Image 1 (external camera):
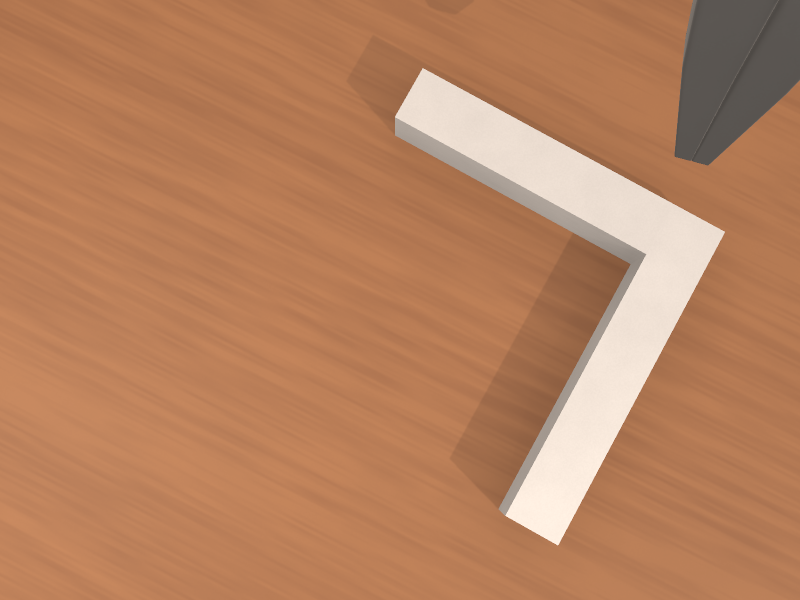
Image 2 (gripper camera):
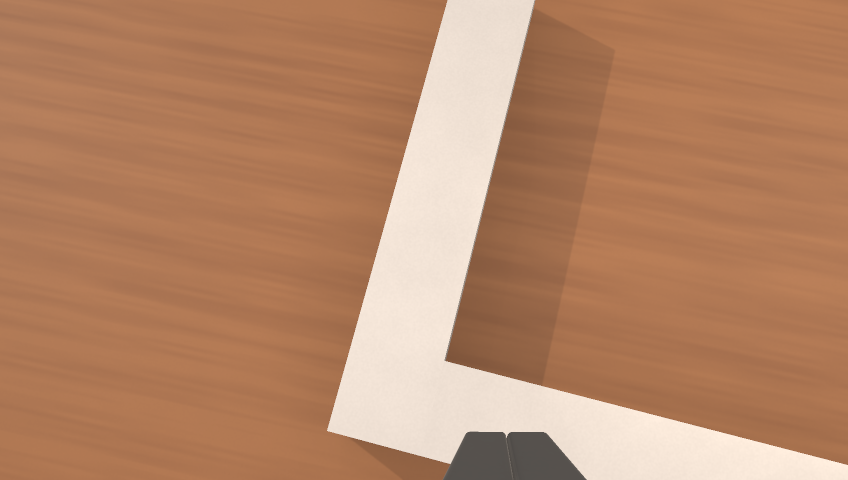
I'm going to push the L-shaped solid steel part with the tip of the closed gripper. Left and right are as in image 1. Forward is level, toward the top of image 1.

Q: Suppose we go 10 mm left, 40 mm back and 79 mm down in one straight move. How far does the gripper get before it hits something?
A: All the way
